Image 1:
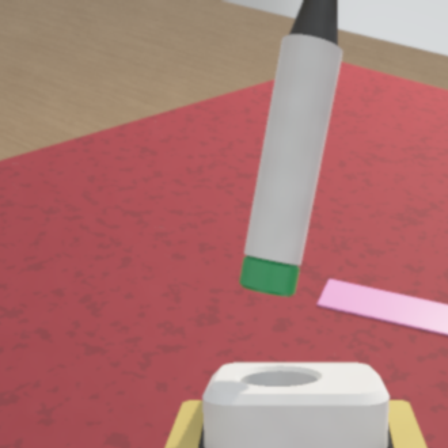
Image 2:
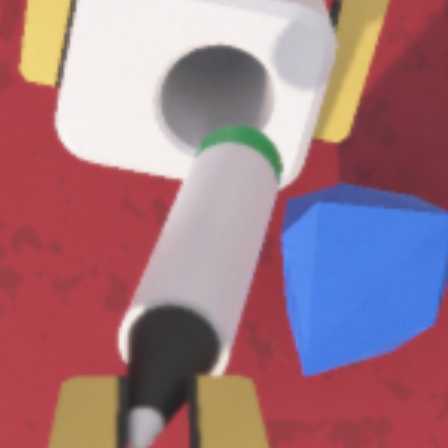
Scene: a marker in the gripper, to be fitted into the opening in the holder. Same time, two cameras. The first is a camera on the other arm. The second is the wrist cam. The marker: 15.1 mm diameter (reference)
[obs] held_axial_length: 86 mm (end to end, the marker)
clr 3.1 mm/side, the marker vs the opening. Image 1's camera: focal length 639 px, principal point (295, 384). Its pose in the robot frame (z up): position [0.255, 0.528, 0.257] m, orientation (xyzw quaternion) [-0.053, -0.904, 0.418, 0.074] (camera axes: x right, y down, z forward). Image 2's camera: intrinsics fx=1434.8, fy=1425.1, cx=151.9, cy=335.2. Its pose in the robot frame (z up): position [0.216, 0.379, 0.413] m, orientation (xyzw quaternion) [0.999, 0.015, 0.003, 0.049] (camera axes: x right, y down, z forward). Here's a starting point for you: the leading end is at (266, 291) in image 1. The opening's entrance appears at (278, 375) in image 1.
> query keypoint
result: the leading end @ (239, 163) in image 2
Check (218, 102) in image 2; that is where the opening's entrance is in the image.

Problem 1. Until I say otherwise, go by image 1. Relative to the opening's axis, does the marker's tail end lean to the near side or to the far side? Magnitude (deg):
2.1 deg to the far side
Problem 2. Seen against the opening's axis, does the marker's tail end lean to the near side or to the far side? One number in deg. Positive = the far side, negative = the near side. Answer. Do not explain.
+2.1
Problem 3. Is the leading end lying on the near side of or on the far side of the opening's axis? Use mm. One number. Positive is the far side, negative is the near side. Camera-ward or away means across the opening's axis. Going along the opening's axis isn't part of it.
+2
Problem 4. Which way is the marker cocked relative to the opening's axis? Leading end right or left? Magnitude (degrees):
11.3 deg left
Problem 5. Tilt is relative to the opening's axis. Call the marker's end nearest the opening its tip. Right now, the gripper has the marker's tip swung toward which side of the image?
Left
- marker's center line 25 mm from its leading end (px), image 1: (284, 195)
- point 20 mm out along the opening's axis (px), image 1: (278, 302)
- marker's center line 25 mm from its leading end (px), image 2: (216, 228)
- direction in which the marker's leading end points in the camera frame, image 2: [0.20, -0.51, 0.84]
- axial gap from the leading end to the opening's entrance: 23 mm
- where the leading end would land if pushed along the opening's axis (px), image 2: (232, 113)
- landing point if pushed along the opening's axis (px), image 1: (267, 374)
